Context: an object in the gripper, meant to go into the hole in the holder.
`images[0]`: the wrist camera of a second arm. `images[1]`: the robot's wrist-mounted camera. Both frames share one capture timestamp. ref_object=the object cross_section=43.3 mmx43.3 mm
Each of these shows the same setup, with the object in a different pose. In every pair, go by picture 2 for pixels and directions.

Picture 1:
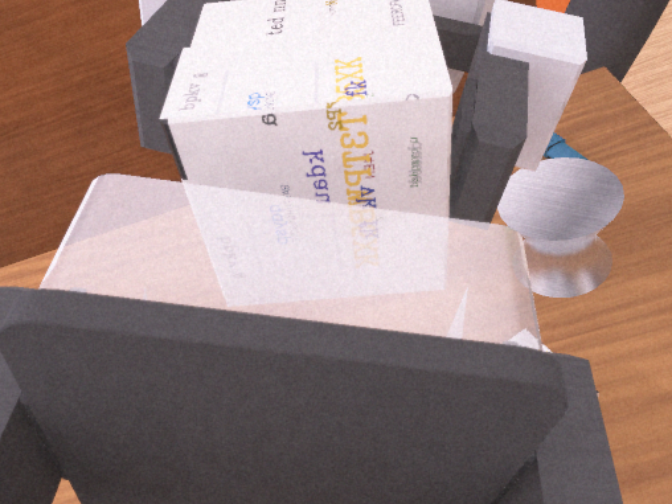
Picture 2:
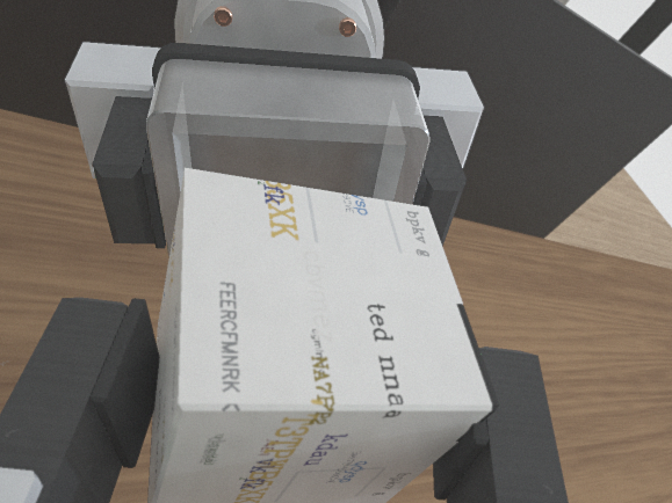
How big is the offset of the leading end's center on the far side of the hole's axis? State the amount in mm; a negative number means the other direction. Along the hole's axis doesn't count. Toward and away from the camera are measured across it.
-6.4

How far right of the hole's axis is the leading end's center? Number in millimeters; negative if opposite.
-1.3

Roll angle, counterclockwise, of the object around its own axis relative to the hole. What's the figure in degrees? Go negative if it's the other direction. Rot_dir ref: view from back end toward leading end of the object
-13

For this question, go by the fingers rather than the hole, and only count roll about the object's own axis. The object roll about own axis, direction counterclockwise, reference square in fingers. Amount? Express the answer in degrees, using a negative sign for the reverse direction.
-13

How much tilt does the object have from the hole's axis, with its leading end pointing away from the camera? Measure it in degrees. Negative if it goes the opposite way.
-3

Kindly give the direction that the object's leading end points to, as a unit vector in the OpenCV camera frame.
[-0.17, -0.78, 0.60]

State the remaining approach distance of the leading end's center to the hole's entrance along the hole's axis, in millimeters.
19.1 mm

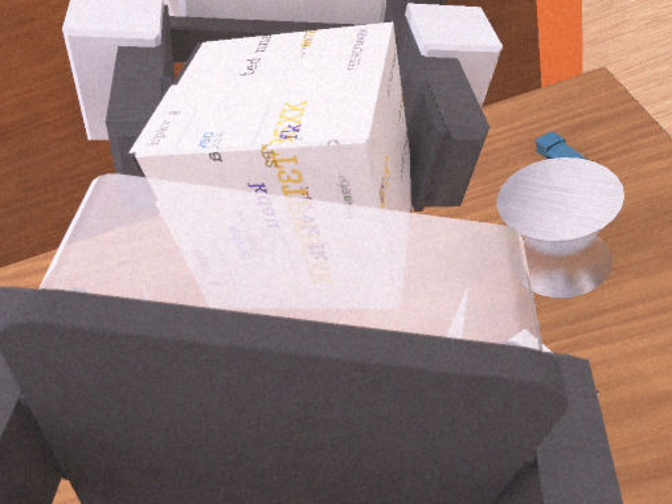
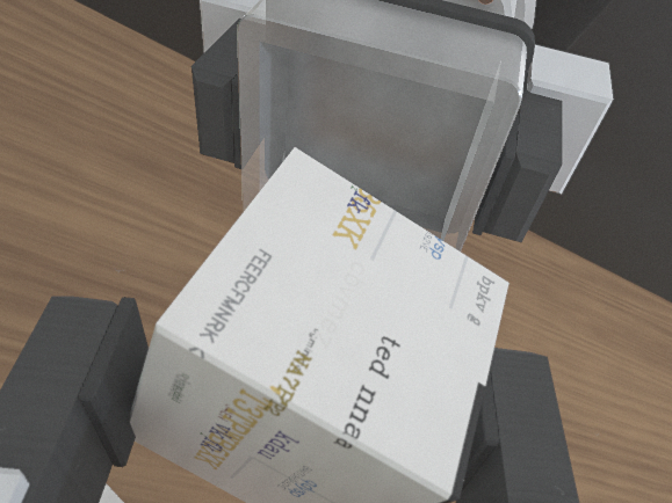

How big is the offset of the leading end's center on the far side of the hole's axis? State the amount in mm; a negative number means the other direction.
6.2

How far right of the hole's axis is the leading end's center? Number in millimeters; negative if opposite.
7.6

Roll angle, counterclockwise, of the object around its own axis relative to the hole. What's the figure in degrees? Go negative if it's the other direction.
-18

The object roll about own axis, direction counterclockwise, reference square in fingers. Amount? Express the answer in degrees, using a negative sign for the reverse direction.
-18

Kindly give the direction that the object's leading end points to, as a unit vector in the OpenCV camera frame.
[0.34, -0.68, 0.65]

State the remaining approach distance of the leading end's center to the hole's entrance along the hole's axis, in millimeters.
25.4 mm

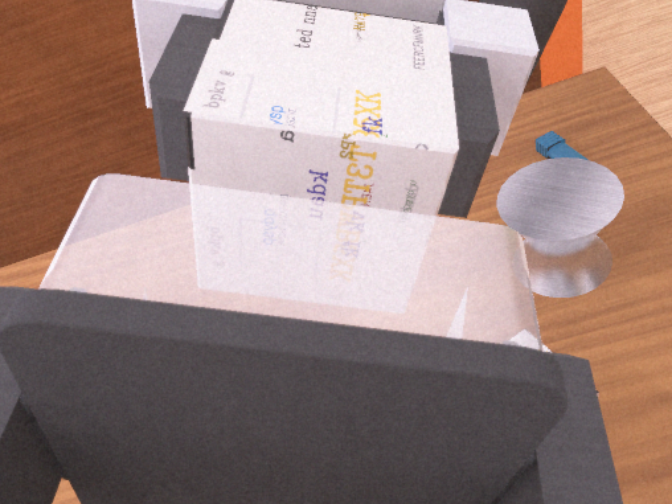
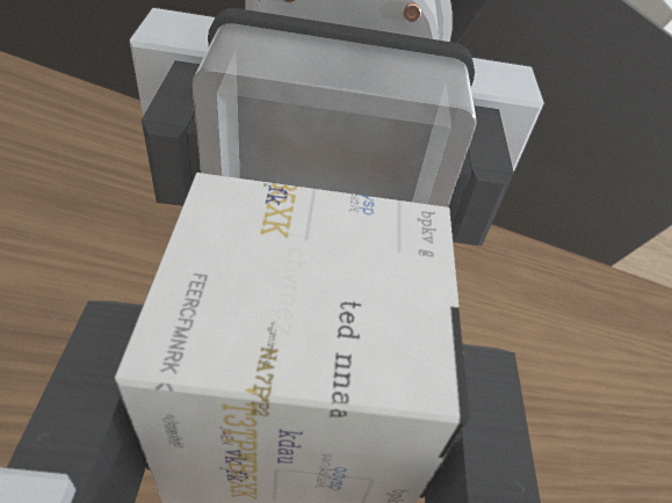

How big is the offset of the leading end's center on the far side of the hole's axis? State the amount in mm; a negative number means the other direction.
0.0

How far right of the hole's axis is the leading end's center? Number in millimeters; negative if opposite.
0.0

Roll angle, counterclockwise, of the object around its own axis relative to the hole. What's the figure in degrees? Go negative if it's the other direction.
0

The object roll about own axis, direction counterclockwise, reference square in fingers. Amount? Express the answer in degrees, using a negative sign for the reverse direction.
0

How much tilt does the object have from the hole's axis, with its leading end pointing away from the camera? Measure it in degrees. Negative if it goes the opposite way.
0

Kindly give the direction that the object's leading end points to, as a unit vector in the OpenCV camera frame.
[0.05, -0.75, 0.66]

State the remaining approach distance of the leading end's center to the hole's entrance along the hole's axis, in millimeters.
22.1 mm
